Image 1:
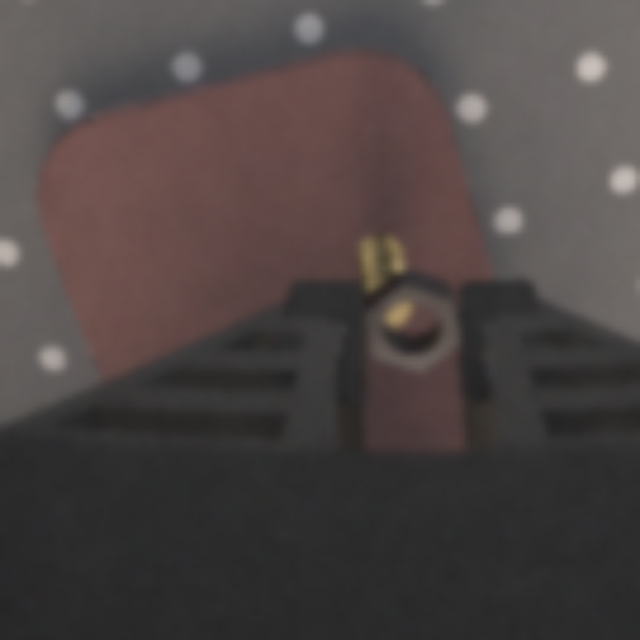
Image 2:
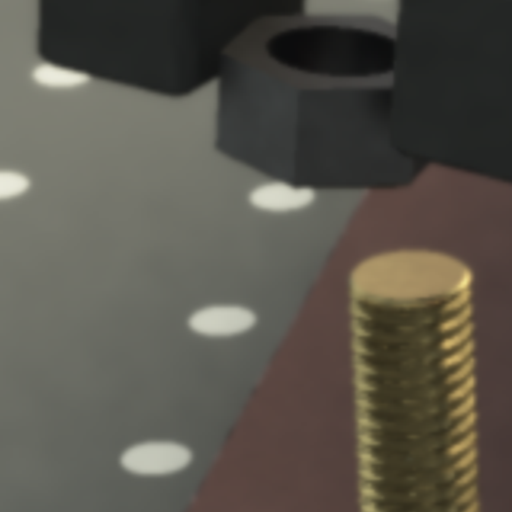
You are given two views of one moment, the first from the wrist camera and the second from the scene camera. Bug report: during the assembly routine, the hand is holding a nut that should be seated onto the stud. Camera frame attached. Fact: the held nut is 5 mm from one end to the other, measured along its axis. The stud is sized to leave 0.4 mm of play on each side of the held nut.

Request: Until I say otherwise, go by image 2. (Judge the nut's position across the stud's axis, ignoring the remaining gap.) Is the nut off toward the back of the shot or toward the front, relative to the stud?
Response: Toward the front
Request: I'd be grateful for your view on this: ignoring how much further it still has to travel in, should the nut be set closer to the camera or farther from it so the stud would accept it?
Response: farther
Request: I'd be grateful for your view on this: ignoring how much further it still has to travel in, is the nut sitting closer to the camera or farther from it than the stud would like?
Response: closer
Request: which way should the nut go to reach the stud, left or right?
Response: right
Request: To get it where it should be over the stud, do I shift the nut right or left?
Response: right
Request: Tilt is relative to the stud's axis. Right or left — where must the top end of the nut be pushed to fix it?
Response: It must be pushed to the left.
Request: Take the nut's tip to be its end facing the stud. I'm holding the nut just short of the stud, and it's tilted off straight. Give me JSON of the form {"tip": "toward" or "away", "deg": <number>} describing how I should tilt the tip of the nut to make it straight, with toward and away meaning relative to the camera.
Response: {"tip": "away", "deg": 1.9}
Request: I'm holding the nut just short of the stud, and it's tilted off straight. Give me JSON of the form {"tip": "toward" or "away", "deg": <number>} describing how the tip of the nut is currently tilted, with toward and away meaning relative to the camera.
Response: {"tip": "toward", "deg": 1.9}
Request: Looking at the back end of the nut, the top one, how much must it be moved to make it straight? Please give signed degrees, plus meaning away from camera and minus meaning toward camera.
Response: -1.9°
